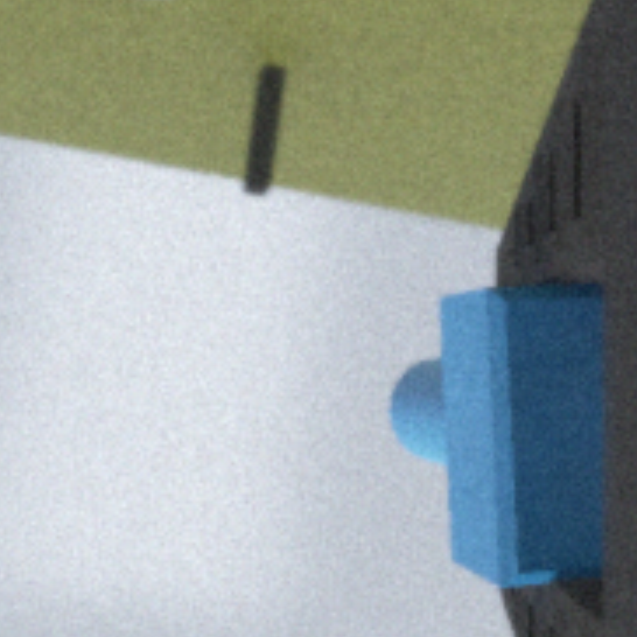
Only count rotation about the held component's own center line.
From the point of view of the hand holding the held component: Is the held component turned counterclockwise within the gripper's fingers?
Yes
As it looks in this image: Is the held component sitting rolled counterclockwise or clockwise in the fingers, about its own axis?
Counterclockwise
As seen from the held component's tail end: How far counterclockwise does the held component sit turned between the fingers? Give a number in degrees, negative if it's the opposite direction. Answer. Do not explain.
3
